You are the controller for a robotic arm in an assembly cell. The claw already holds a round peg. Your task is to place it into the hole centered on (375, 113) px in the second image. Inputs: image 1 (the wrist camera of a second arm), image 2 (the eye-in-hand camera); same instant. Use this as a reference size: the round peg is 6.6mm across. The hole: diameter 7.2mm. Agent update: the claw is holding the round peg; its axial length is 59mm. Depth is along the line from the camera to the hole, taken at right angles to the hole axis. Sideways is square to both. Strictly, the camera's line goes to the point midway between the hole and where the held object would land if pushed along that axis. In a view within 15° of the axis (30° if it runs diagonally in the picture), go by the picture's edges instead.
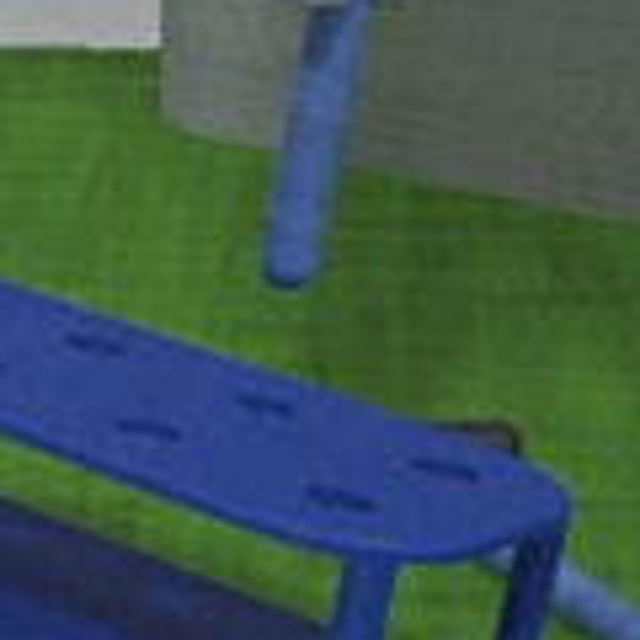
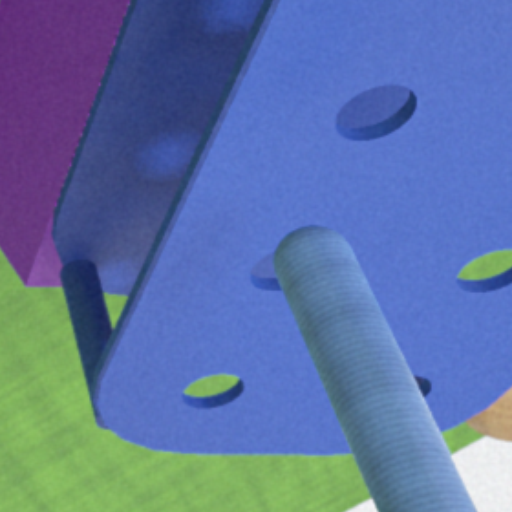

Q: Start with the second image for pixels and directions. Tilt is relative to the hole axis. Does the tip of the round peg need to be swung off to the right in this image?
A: Yes.

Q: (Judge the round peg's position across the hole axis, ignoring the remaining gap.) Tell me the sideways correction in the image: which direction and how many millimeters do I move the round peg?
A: Right, 9.8 mm

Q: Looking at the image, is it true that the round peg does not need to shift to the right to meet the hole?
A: No
